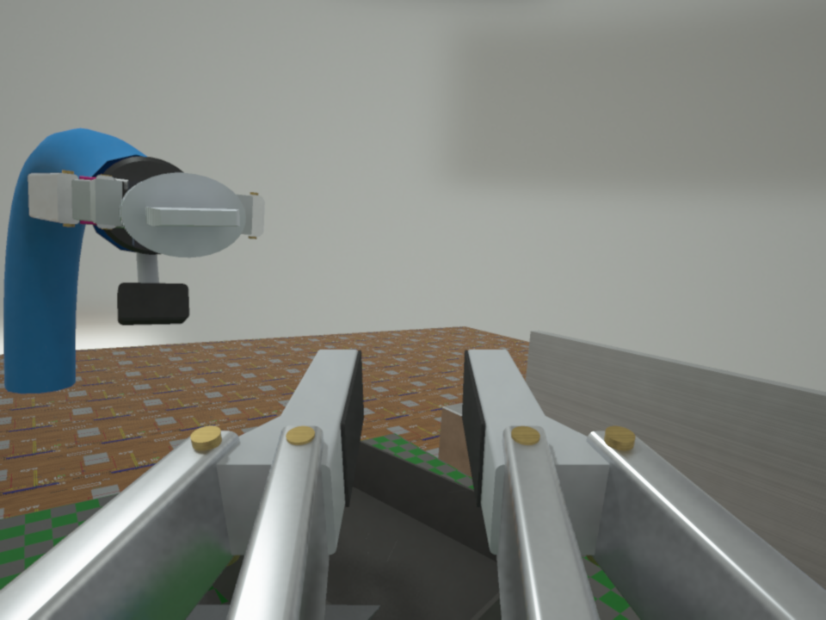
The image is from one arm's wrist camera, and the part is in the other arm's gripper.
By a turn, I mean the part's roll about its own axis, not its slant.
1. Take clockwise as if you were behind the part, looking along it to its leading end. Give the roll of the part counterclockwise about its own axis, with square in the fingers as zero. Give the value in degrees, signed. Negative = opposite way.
-4
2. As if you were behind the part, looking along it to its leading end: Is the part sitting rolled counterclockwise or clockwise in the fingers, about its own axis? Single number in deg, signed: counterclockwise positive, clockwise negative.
-4
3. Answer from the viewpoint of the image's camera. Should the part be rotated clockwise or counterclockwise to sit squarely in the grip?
Clockwise
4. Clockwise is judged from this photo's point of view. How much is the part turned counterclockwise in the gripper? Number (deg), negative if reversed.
4
